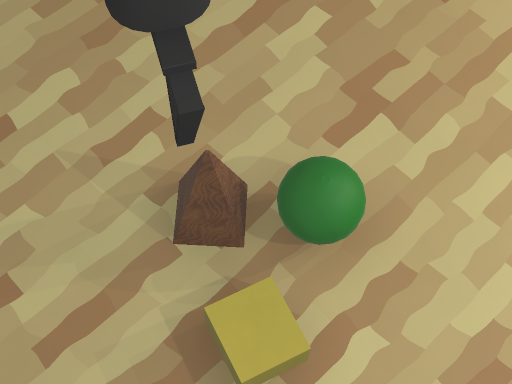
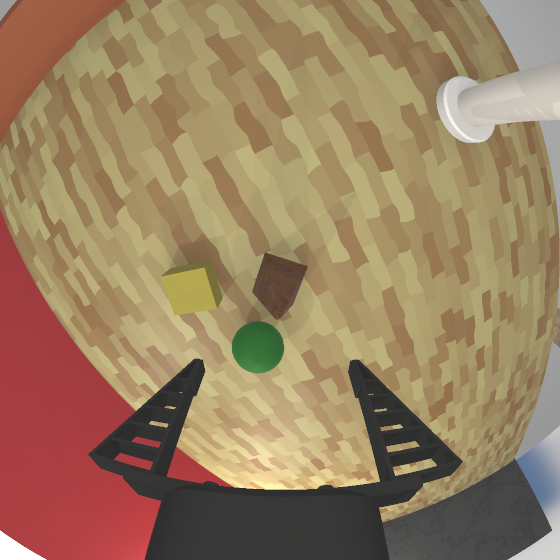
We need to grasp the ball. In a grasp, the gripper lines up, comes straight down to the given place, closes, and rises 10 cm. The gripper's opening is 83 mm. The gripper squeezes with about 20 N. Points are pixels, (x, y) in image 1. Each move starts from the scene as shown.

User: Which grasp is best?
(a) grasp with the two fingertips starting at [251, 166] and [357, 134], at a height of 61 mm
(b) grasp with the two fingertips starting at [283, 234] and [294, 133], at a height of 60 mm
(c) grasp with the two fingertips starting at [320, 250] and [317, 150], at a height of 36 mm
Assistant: (c)
